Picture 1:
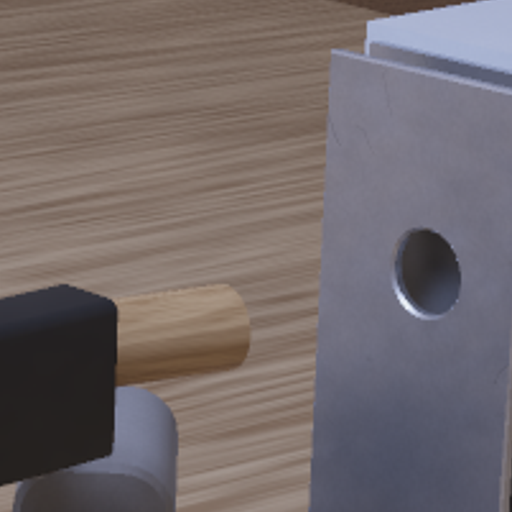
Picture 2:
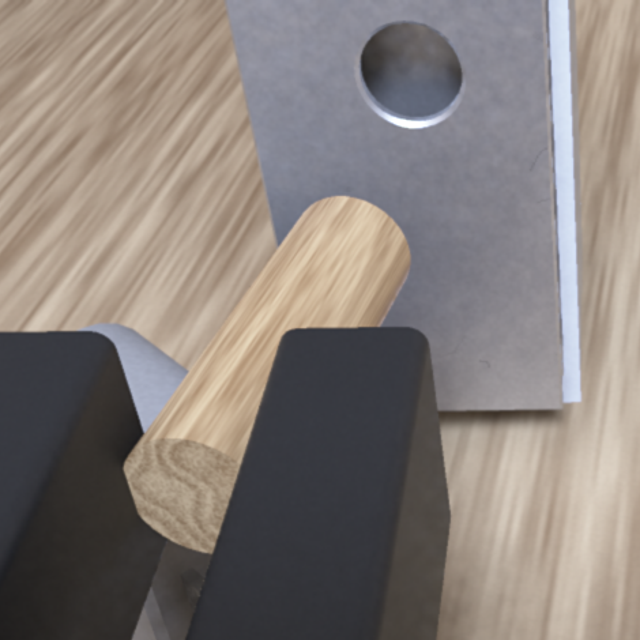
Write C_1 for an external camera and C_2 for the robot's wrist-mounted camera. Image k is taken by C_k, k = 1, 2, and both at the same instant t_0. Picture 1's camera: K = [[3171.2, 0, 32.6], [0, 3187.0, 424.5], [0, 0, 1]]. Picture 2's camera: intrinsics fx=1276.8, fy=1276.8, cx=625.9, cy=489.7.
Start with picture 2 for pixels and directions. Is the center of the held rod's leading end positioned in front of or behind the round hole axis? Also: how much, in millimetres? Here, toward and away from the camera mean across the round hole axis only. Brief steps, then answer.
Picture 2: tip at (353, 249), round hole at (410, 75)
Picture 1: tip at (225, 327), round hole at (425, 273)
Let g be the gap along the axis, d the offset away from picture 2's camera, and s the offset to the right in picture 2
s ≈ -1.3 mm
In picture 2 it looks 17.3 mm out along the axis: 0.42 g + 0.91 d + 0.01 s = 17.3
In picture 1 it looks 27.2 mm out along the axis: 0.68 g + 0.5 d - 0.53 s = 27.2
Solving: g = 37.8 mm, d = 1.6 mm
Answer: 1.6 mm behind
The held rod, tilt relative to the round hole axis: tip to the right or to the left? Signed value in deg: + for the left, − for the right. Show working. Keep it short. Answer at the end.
Tip at (353, 249)
30 mm back along its center line: (234, 437)
If it were straight, that would be at (301, 447)
The difference has a component of 67.3 px to the left
At about 13.01 px/mm, that's 67.3 / 13.01 = 5.2 mm
Its back end leans asin(5.2 / 30) = 10° that way, so its tip points to the right
Answer: -10
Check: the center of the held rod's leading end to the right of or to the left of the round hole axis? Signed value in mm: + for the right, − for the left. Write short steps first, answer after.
Tip at (353, 249), round hole at (410, 75)
Gap along the axis ≈ 37.7 mm
Pushed straight in, it lands at (397, 83)
Its miss has a component of 10.9 px to the left
Scale that way ≈ 8.67 px/mm
Offset = 10.9 / 8.67 = 1.3 mm
Answer: -1.3
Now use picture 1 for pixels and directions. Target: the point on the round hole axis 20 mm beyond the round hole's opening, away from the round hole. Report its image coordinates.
(327, 299)
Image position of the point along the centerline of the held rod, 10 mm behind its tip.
(163, 336)
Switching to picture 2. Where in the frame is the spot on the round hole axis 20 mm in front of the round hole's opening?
(390, 154)
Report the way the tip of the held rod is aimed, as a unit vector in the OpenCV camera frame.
[0.15, -0.64, 0.75]
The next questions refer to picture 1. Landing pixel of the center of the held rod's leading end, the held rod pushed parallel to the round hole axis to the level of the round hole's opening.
(415, 278)
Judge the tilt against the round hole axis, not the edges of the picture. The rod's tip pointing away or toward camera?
toward
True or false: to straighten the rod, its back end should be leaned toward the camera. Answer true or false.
true
